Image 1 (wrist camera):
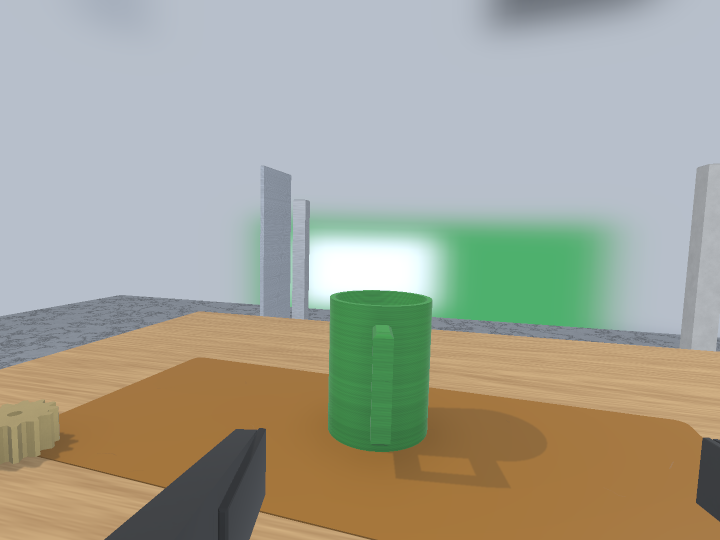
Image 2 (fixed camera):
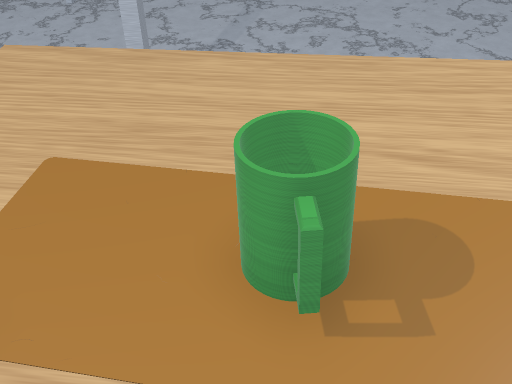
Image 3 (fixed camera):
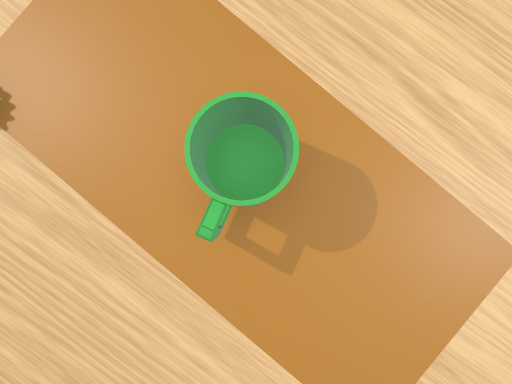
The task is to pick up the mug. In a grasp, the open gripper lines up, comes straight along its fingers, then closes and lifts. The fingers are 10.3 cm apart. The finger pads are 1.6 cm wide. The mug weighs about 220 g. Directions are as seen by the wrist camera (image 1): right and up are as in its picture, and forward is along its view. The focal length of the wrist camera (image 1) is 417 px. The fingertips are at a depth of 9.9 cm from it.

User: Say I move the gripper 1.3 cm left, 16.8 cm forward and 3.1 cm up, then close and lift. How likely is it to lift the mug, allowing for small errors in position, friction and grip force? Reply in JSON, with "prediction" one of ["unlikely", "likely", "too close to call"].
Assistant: {"prediction": "unlikely"}
